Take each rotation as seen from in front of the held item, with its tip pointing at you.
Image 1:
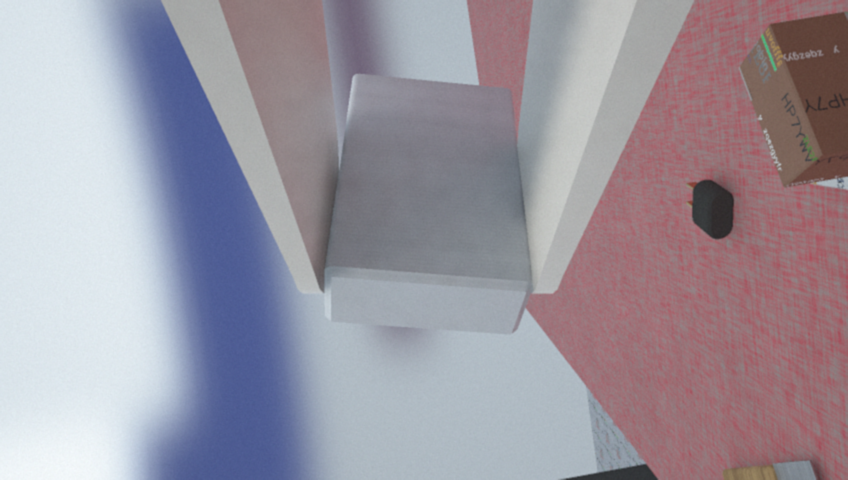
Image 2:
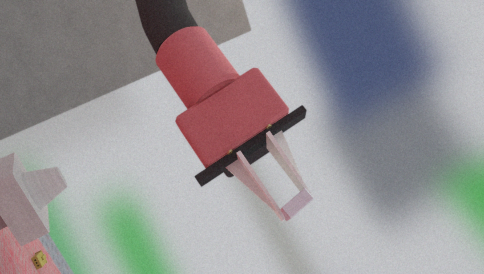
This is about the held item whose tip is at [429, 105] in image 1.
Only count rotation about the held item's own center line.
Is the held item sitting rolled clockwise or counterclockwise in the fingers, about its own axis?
counterclockwise

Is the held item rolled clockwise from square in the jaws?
no

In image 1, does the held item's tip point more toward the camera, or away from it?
away

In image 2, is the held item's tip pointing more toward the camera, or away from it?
toward
